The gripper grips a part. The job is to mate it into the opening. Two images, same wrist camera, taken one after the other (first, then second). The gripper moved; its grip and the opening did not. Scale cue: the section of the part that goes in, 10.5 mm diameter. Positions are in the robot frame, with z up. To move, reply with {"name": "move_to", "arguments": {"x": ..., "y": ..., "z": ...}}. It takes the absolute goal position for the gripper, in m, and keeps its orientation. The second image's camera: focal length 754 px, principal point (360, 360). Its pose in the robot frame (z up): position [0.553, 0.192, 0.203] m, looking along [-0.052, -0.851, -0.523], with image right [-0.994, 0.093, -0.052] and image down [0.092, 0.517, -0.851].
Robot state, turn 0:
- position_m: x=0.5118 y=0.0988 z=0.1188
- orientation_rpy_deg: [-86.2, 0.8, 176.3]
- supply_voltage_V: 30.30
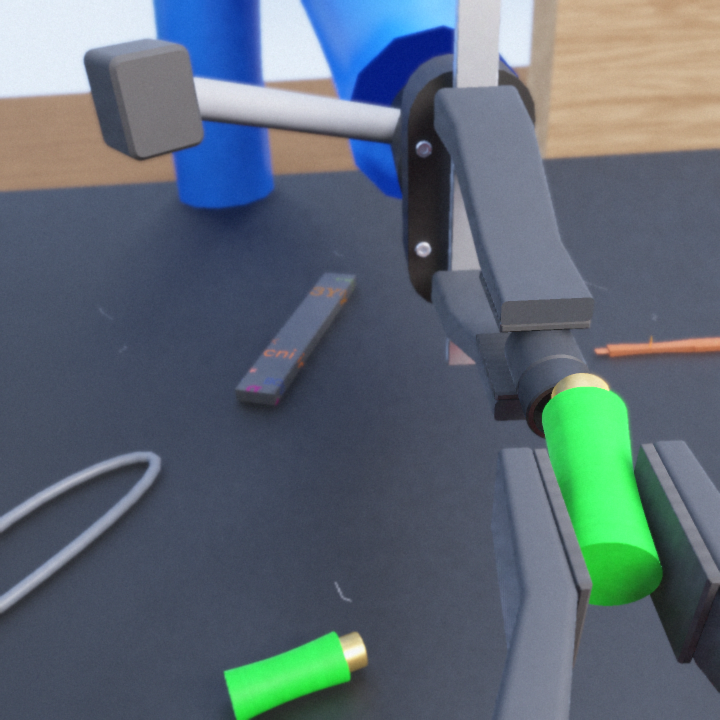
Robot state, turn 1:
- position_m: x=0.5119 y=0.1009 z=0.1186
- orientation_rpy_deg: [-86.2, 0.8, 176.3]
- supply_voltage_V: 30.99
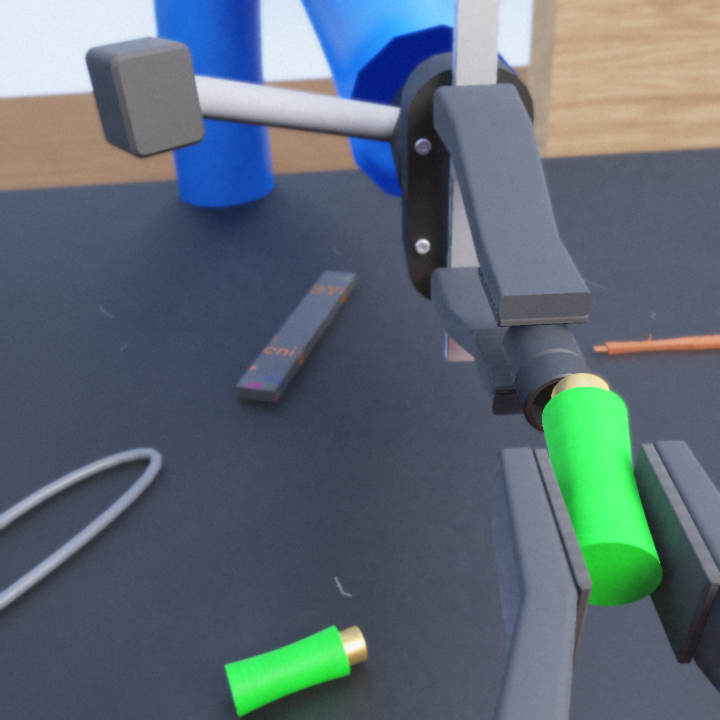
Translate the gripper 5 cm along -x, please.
{"name": "move_to", "arguments": {"x": 0.4619, "y": 0.1009, "z": 0.1186}}
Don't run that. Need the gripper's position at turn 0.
x=0.5118 y=0.0988 z=0.1188
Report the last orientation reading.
[-86.2, 0.8, 176.3]
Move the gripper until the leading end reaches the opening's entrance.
{"name": "move_to", "arguments": {"x": 0.5134, "y": 0.0969, "z": 0.1132}}
